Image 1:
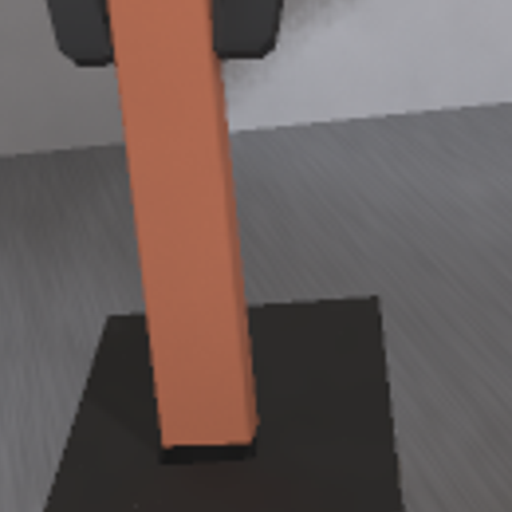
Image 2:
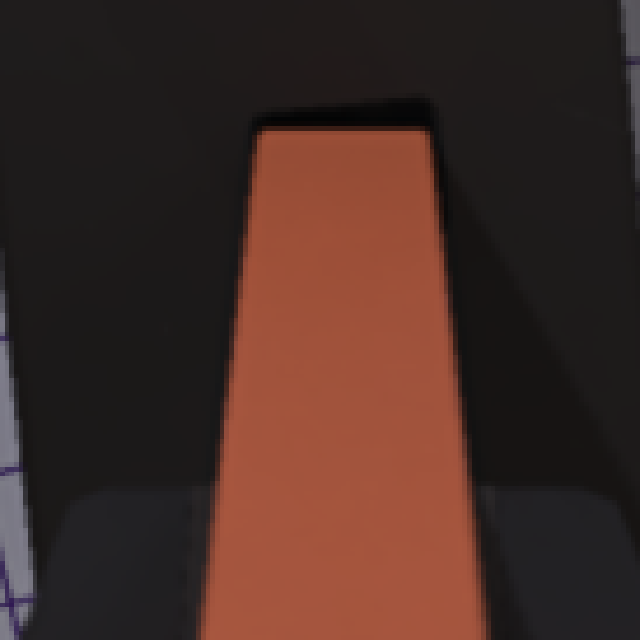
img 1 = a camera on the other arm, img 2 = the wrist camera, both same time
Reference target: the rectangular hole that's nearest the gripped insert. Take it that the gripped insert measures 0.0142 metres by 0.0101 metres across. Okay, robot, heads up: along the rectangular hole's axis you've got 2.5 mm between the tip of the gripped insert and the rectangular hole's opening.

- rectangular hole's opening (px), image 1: (208,449)
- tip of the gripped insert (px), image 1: (210,433)
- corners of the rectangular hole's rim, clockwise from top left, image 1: (164,442), (256,435), (254,457), (160,464)
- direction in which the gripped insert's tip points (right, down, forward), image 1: [0.05, 0.89, 0.46]
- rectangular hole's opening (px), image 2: (348,173)
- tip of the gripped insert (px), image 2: (343,191)
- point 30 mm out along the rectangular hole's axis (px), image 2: (352,316)
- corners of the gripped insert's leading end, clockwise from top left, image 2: (257,131), (429,131), (429,251), (257,251)
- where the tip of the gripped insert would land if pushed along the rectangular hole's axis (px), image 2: (343,181)
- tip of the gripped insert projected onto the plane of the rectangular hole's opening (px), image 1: (212,448)
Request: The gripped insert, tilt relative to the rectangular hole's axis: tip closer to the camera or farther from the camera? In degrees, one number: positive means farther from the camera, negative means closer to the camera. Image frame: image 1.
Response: 1
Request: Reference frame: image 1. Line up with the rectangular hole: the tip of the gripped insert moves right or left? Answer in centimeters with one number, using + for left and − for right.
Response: 0.06
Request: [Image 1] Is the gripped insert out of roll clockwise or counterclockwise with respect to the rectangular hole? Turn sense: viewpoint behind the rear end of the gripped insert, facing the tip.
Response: clockwise
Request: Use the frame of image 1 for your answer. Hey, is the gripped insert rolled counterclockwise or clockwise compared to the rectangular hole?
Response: clockwise
